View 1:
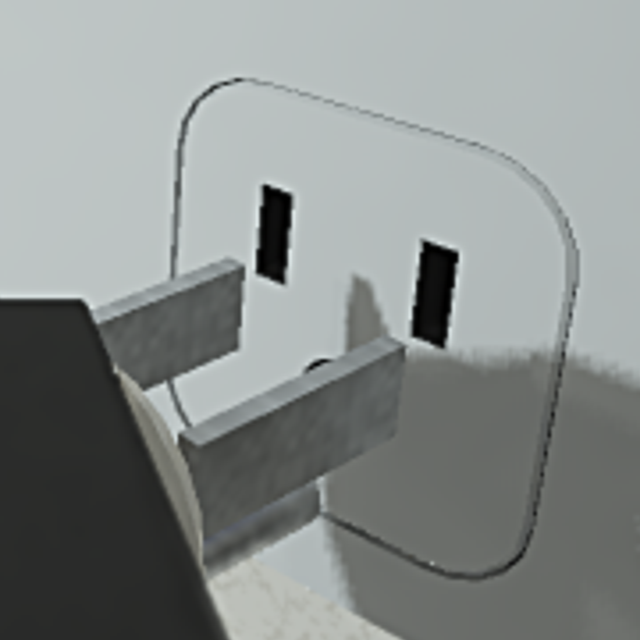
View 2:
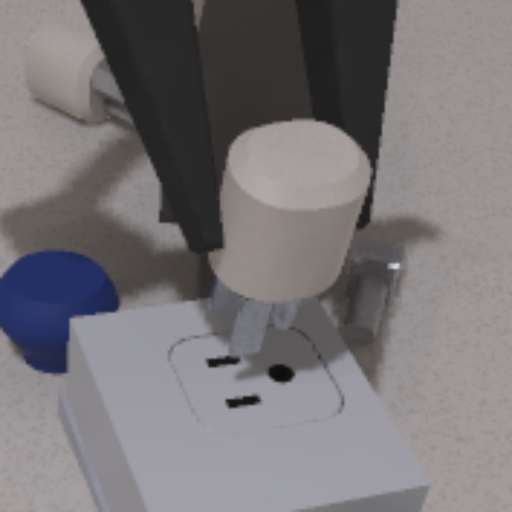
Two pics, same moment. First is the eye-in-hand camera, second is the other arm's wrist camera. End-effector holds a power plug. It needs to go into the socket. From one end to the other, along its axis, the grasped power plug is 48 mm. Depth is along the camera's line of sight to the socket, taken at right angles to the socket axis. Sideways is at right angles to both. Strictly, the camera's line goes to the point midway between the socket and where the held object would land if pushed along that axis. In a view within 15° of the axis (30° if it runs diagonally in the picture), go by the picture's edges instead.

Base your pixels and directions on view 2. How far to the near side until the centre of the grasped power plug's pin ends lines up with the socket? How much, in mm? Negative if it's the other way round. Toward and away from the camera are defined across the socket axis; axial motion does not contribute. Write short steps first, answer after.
View 2: tip at (255, 326), socket at (255, 377)
View 1: tip at (305, 410), socket at (343, 327)
Let g be the gap along the axis, d the offset away from view 2's camera, and s the offset to the right in view 2
s ≈ -2.0 mm
In view 2 it looks 10.5 mm out along the axis: 0.74 g + 0.67 d = 10.5
In view 1 it looks 2.9 mm across the axis (down is positive): 0.98 d + 0.2 s = 2.9
Solving: g = 11.1 mm, d = 3.4 mm
=> 3.4
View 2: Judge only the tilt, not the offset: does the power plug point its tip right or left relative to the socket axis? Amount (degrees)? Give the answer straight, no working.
Left, 3°
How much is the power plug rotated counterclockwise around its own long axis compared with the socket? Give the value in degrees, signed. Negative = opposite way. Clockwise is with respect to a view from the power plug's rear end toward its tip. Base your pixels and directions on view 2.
1
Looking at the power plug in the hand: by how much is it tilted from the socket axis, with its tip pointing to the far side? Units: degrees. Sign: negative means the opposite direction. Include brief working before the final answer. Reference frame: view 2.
If it were straight, the power plug would be seen about 50° from end-on
It's seen about 42° from end-on
Its rear end leans 50 - 42 = 8° to the near side, so its tip points to the far side
=> 8
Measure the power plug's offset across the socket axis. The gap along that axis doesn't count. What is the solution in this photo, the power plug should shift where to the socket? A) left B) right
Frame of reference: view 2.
B
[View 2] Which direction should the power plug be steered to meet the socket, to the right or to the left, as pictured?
It should be steered to the right.
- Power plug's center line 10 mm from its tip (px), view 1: (194, 465)
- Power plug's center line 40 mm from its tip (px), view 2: (294, 185)
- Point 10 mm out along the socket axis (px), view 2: (262, 342)
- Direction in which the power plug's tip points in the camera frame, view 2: [-0.12, 0.57, 0.81]
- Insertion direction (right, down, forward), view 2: [-0.09, 0.68, 0.72]
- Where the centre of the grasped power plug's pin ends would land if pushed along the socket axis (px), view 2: (248, 365)
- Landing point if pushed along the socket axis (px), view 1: (392, 345)
